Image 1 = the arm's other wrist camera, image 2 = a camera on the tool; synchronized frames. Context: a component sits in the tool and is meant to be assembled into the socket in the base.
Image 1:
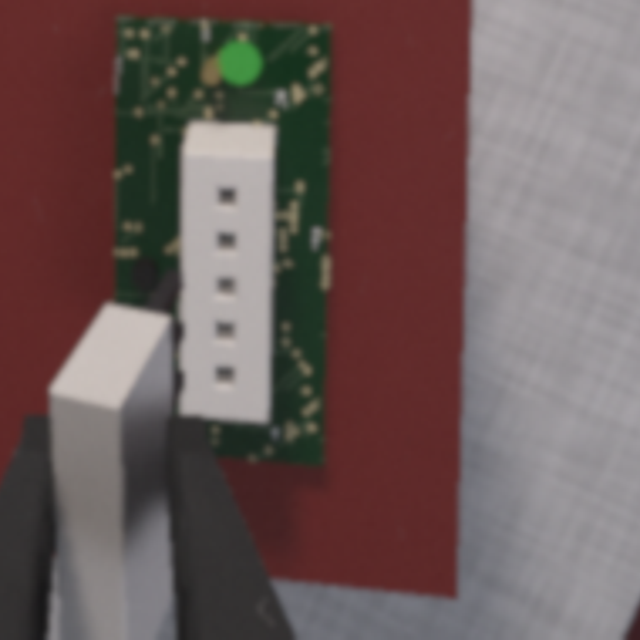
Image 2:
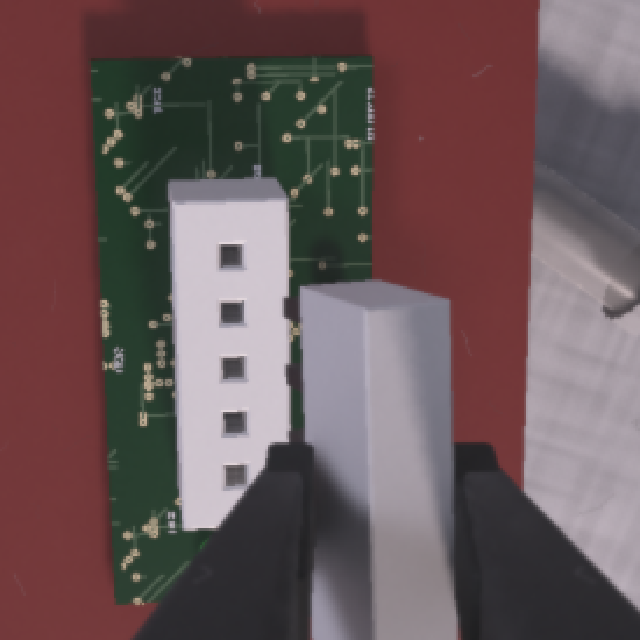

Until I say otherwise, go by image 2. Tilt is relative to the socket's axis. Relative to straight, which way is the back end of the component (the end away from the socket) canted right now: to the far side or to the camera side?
Camera side
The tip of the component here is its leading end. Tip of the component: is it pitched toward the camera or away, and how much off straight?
Away, 3°
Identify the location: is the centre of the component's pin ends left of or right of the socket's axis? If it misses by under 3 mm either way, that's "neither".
right
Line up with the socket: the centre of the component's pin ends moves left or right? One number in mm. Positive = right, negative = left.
-5.1
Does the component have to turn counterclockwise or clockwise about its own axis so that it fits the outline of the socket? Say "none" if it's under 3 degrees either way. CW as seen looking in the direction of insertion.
none
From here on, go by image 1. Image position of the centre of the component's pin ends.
(178, 376)
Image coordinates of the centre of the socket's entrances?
(225, 288)
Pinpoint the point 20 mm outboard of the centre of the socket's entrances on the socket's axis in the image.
(217, 346)
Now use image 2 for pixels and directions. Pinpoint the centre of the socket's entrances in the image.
(234, 368)
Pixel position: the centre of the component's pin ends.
(297, 438)
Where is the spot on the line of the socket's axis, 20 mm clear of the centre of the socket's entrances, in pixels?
(246, 415)
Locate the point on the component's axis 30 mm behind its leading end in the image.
(396, 501)
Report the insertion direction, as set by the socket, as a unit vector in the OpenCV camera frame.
[-0.15, -0.25, 0.96]
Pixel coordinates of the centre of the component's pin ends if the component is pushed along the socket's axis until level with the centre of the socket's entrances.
(272, 366)
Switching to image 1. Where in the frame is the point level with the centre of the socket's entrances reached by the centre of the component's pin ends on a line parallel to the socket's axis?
(195, 286)
